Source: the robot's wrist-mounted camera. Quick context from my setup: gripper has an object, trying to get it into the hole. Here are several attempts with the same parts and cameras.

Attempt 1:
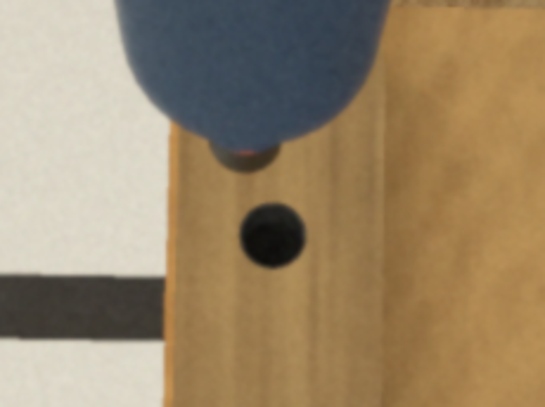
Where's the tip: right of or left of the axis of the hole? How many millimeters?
Left, 2.9 mm
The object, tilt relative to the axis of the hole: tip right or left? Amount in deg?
Left, 1°
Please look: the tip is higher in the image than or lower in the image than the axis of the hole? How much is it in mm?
Higher, 2.9 mm
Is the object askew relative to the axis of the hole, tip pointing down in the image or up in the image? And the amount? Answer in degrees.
Down, 4°
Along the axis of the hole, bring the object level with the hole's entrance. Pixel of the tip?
(248, 210)
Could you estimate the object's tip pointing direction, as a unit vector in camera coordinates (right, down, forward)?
[-0.02, 0.15, 0.99]

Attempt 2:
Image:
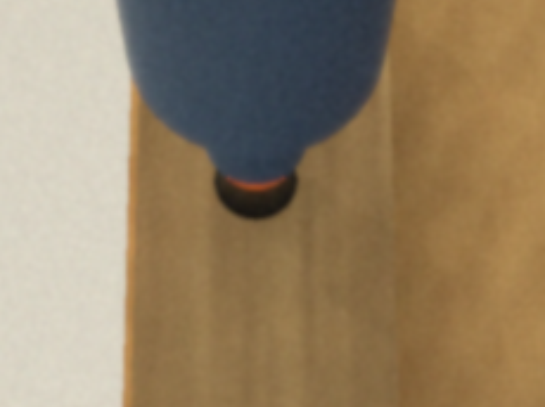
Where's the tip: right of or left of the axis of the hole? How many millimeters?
0.0 mm
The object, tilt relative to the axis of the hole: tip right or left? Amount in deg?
0°
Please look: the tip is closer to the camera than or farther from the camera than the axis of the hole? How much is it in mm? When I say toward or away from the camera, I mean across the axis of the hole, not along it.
0.0 mm
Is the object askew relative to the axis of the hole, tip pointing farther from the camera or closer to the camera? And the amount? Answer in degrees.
0°
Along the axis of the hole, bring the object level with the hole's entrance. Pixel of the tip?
(255, 181)
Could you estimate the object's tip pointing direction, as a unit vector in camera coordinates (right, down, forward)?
[0.00, 0.25, 0.97]

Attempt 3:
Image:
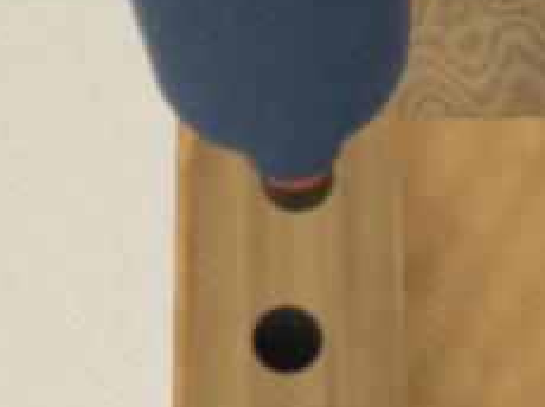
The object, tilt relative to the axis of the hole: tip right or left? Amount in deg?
Right, 5°
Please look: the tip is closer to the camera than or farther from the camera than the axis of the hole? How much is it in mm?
Farther, 8.3 mm
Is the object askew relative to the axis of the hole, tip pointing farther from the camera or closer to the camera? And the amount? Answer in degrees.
0°
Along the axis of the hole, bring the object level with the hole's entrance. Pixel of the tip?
(291, 267)
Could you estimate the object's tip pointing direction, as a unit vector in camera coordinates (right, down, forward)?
[0.08, 0.25, 0.96]

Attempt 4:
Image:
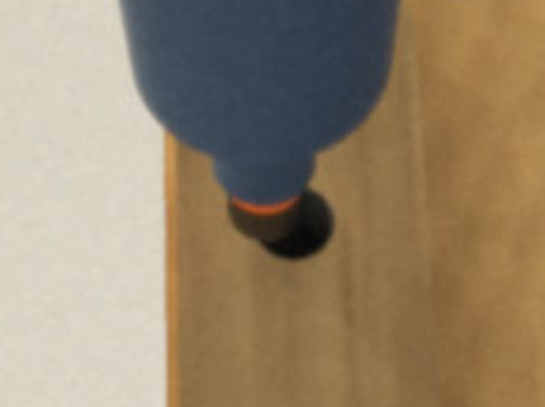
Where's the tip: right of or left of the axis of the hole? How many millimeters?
Left, 2.7 mm
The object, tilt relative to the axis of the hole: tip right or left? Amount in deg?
Right, 1°
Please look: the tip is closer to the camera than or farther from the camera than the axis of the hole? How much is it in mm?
Closer, 0.3 mm
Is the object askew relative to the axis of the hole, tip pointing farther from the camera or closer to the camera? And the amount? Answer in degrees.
Closer, 3°
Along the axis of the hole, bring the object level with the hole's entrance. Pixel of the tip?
(265, 225)
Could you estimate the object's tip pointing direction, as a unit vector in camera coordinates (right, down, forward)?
[0.02, 0.32, 0.95]

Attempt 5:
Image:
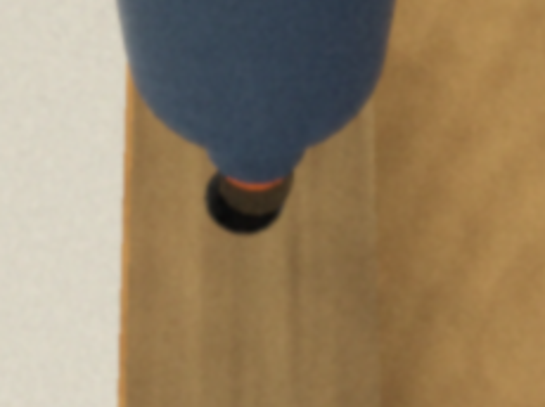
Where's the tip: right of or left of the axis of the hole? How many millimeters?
Right, 1.1 mm
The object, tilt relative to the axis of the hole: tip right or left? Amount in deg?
0°
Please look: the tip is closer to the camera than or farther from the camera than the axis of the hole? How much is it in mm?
Closer, 0.7 mm
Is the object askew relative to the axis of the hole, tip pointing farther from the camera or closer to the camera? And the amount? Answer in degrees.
0°
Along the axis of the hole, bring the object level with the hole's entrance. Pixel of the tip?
(255, 204)
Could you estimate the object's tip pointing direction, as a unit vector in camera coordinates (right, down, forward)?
[0.00, 0.25, 0.97]

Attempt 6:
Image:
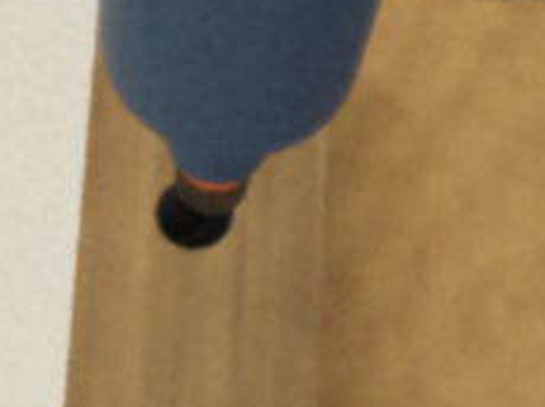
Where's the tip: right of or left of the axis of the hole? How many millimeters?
Right, 1.9 mm
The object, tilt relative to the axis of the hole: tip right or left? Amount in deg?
Left, 5°
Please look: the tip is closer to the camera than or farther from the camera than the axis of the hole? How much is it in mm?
Closer, 0.2 mm
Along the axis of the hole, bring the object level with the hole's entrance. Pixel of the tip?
(213, 213)
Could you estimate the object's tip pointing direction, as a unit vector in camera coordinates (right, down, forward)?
[-0.09, 0.25, 0.96]

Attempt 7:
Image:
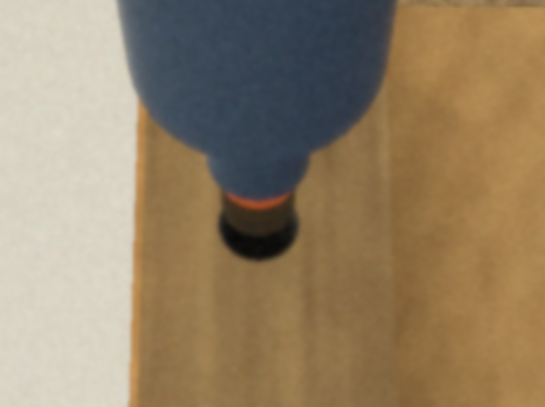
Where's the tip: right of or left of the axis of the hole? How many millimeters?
0.0 mm
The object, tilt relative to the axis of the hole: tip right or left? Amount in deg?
0°
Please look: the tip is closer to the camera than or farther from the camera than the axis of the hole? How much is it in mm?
0.0 mm
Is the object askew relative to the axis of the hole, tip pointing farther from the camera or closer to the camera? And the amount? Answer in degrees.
0°
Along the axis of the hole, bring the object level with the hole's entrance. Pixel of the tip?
(258, 224)
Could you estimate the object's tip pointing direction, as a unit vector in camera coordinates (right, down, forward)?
[0.01, 0.31, 0.95]

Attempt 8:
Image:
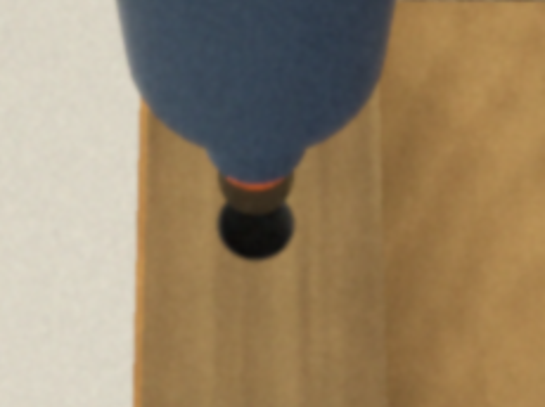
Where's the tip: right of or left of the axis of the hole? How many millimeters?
0.0 mm
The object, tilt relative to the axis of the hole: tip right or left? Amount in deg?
0°
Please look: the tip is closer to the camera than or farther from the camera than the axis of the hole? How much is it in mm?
Farther, 0.1 mm
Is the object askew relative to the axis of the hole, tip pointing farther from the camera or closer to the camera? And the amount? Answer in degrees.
0°
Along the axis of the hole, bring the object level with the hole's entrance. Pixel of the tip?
(255, 224)
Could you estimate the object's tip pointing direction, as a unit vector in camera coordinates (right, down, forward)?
[0.00, 0.25, 0.97]
